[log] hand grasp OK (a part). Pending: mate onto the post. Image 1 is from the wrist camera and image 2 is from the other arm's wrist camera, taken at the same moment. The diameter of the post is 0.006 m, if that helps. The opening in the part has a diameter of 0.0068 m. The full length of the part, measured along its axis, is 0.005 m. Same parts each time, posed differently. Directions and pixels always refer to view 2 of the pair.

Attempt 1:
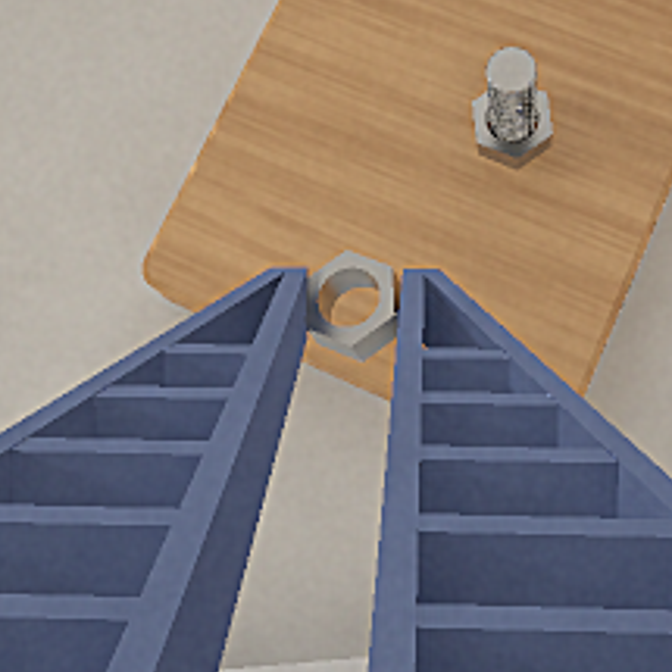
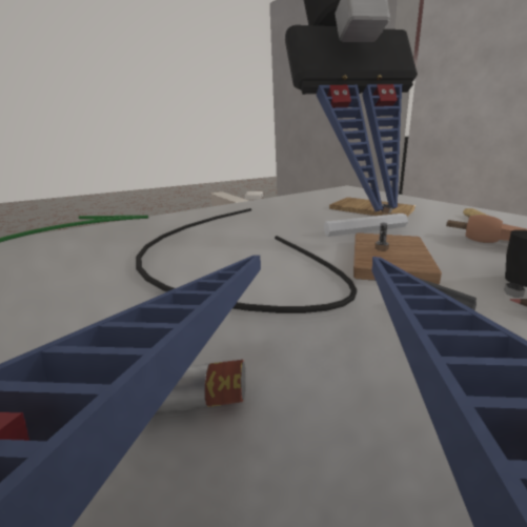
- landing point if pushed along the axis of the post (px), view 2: (384, 212)

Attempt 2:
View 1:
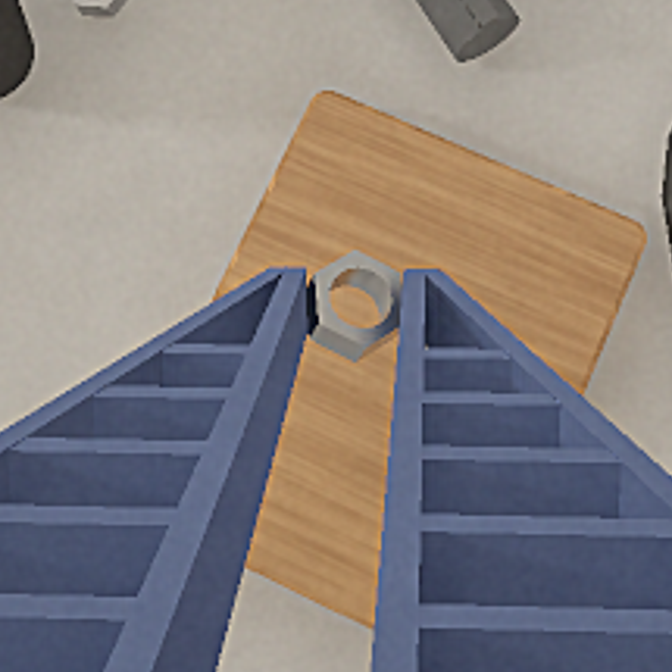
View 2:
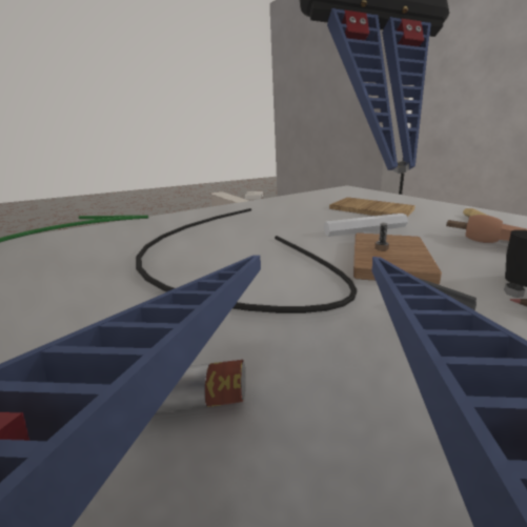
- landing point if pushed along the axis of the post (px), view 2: (395, 222)

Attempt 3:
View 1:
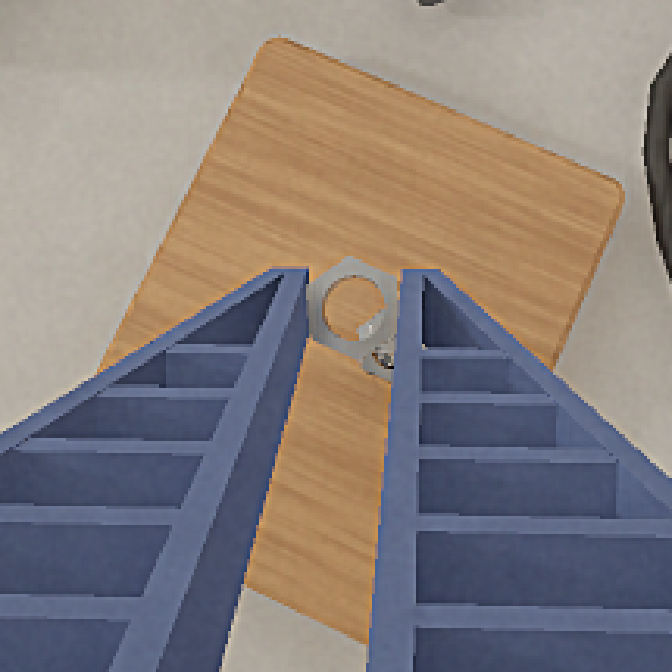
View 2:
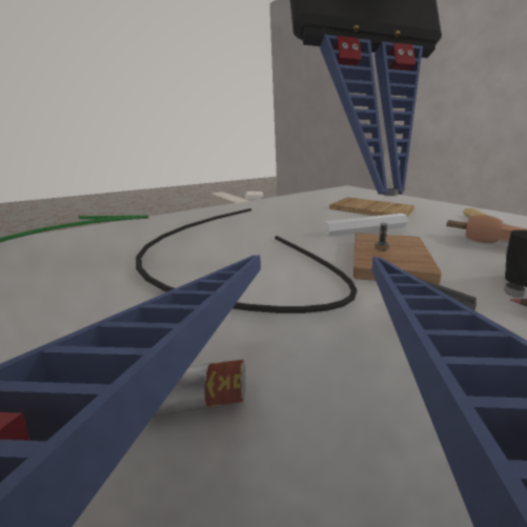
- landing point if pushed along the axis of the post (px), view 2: (387, 223)
